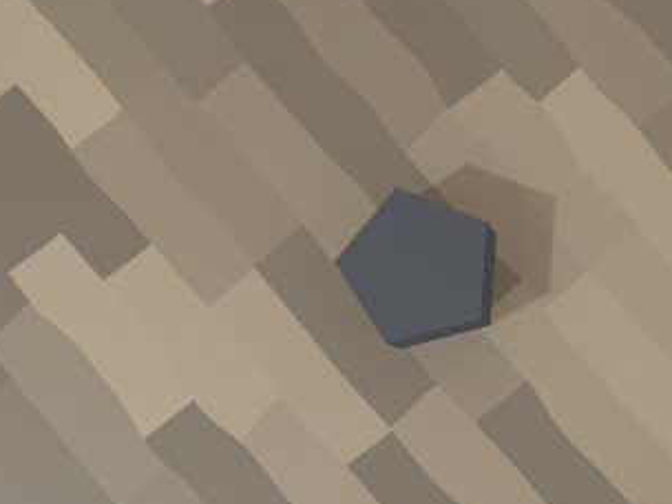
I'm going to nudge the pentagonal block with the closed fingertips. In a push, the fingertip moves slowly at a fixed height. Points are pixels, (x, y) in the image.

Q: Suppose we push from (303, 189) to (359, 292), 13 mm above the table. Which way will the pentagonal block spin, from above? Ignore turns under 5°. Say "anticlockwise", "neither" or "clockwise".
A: anticlockwise
